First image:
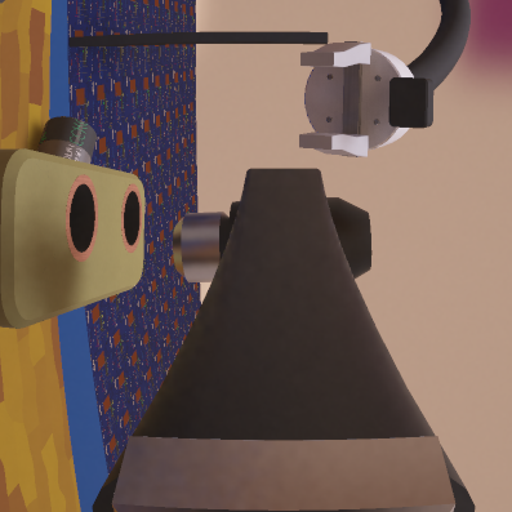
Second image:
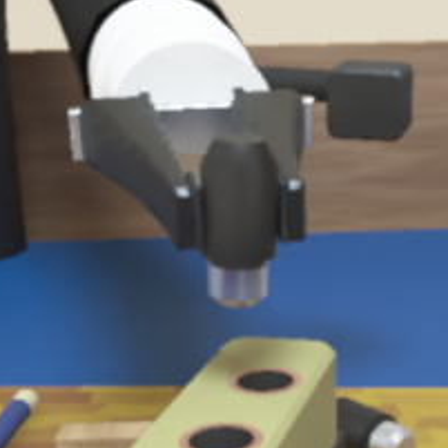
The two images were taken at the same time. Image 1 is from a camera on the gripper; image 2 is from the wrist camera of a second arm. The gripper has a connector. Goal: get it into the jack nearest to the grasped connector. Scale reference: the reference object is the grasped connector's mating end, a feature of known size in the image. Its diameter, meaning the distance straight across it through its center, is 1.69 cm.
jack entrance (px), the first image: x=82, y=218
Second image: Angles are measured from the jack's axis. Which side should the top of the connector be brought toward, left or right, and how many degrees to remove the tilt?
Left, 4°
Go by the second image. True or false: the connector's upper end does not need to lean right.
true
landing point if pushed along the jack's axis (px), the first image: x=83, y=244
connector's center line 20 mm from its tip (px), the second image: x=238, y=232
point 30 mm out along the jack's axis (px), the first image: x=198, y=221
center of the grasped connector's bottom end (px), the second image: x=237, y=300
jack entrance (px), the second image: x=265, y=381
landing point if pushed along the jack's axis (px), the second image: x=242, y=380
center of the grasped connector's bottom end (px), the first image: x=178, y=248
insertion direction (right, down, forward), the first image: [-1.00, -0.03, 0.06]
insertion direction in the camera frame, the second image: [0.02, 0.93, 0.36]
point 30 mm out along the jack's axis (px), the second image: x=260, y=282
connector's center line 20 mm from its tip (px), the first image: x=259, y=245
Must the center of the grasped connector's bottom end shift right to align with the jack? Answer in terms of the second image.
yes
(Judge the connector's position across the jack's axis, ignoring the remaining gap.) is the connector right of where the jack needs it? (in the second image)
no
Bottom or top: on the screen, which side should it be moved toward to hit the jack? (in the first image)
top
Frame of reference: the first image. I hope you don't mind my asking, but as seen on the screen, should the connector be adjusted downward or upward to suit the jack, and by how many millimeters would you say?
Upward, 6.7 mm
